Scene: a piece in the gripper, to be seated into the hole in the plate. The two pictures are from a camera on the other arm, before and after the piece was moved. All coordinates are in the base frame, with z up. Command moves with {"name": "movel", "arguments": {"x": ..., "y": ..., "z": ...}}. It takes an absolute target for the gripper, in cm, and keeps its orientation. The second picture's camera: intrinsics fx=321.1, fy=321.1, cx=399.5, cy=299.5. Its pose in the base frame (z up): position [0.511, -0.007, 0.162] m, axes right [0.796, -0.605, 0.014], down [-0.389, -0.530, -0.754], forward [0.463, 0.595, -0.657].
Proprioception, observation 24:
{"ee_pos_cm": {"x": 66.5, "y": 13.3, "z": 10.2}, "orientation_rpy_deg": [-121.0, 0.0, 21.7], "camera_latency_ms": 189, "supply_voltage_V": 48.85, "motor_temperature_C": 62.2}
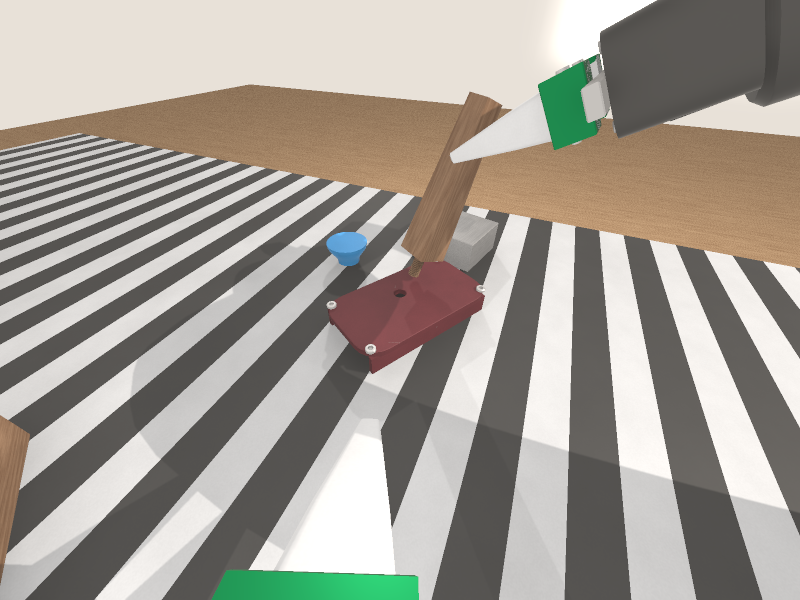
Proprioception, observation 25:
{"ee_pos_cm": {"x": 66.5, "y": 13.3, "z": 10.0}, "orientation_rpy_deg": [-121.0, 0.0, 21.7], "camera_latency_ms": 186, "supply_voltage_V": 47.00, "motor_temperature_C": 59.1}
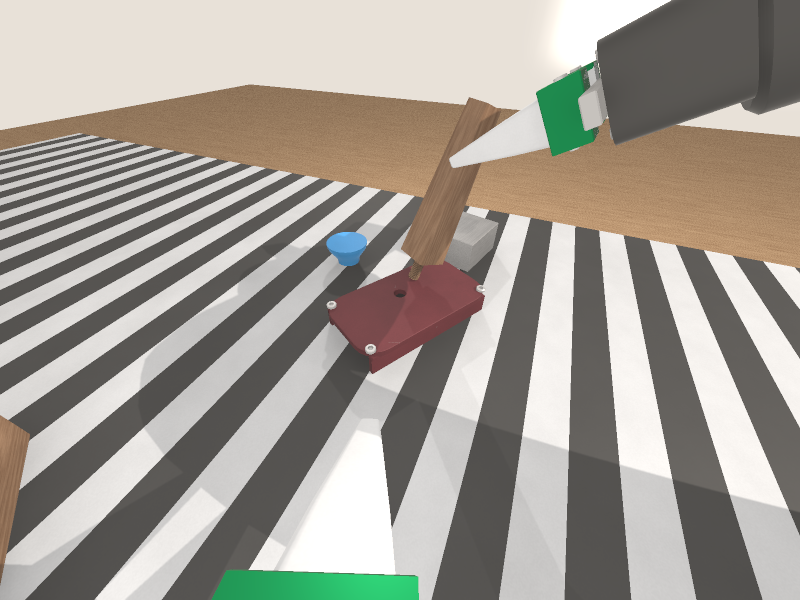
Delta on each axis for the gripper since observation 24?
{"x": 0.0, "y": 0.0, "z": -0.2}
